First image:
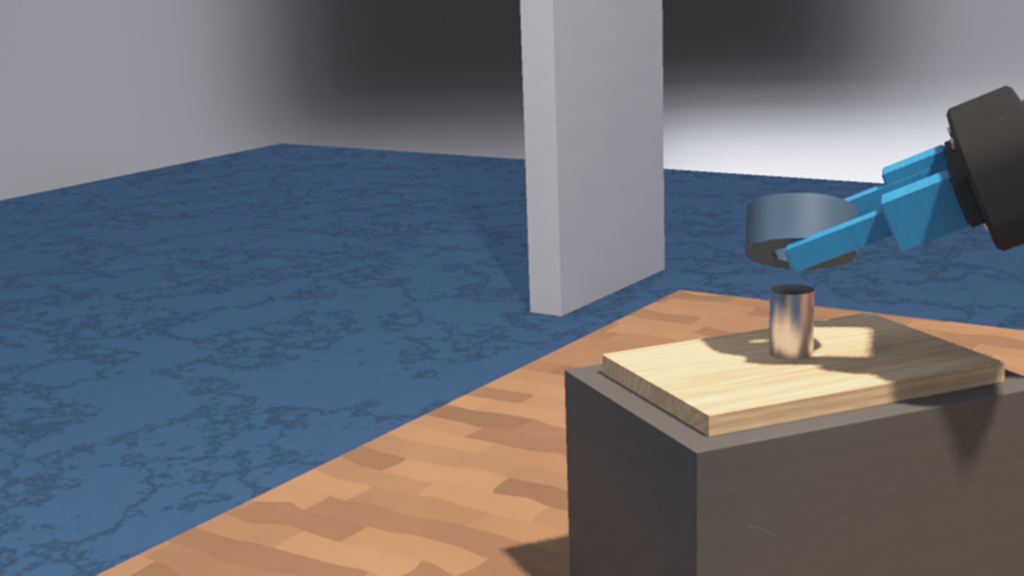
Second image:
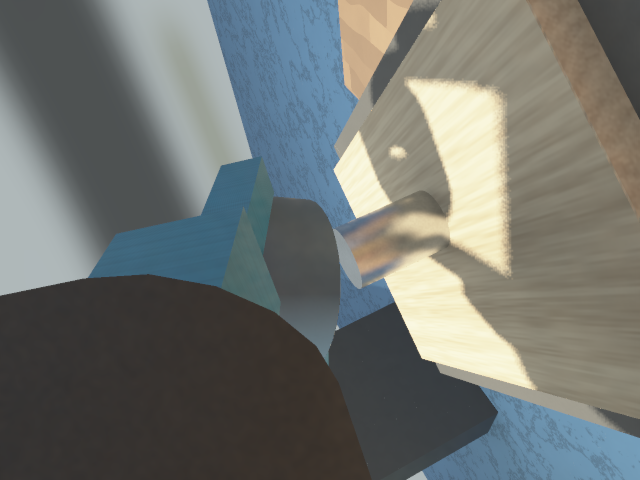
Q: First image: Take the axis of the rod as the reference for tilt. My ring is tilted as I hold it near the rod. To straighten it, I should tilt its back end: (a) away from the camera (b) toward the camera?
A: b
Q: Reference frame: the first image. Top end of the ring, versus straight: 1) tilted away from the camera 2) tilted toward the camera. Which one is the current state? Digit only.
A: 1
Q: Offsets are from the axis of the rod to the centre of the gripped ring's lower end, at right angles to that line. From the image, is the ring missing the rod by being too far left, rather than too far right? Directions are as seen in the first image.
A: No
